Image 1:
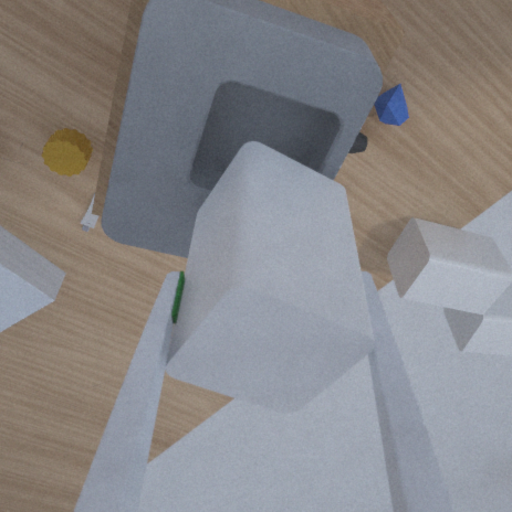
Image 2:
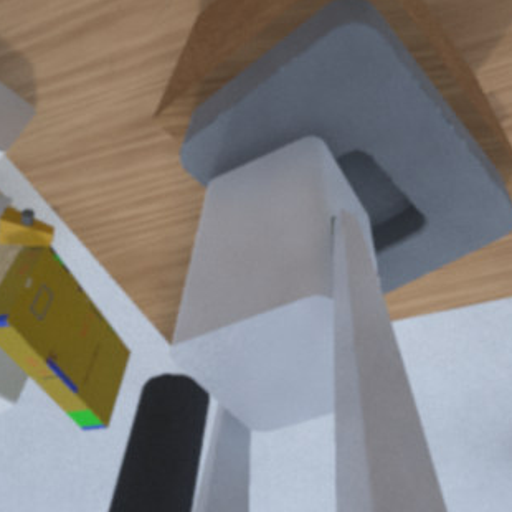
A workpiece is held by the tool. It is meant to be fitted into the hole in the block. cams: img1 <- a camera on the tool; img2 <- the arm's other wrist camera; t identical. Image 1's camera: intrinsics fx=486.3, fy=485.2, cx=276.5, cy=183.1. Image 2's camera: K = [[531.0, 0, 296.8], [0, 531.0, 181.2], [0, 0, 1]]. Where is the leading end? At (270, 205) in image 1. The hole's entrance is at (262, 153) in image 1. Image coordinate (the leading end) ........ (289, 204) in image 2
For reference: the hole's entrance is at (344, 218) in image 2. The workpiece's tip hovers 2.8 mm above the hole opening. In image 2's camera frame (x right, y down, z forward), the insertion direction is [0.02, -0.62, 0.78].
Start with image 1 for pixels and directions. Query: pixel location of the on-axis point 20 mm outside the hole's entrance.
(264, 188)

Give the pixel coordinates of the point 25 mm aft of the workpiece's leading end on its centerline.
(269, 254)

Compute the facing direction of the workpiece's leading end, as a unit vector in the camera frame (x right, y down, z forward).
[0.00, -0.59, 0.81]

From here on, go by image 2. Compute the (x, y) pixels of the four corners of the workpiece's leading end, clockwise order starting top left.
(201, 184), (317, 131), (373, 224), (266, 265)

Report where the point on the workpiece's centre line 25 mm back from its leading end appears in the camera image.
(288, 258)

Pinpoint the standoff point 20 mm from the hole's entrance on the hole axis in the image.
(348, 261)

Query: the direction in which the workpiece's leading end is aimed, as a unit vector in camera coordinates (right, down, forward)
[0.00, -0.59, 0.81]

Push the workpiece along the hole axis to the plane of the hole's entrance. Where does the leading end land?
(290, 199)

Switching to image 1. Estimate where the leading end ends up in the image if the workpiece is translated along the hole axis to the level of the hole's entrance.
(269, 200)

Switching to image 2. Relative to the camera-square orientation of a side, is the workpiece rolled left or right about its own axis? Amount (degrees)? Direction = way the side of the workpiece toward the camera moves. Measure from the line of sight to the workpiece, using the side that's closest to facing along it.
29° left

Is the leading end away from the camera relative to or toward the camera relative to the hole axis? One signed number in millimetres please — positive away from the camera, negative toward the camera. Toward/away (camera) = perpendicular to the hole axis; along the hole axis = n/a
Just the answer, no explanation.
-9.0

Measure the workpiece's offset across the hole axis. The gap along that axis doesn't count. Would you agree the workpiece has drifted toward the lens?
Yes

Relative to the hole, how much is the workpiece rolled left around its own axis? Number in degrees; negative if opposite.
-12

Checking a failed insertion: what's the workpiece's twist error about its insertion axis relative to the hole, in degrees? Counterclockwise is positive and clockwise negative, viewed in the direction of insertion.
-12°

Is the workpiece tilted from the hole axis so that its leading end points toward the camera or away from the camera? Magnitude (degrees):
2° away

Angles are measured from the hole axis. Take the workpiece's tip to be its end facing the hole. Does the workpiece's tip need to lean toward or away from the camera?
It needs to lean toward the camera.

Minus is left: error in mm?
-18.3 mm

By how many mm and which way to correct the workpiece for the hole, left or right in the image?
18.3 mm right

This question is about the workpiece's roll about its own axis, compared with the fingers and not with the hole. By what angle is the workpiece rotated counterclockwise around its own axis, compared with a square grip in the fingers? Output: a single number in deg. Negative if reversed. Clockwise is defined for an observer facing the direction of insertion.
-32
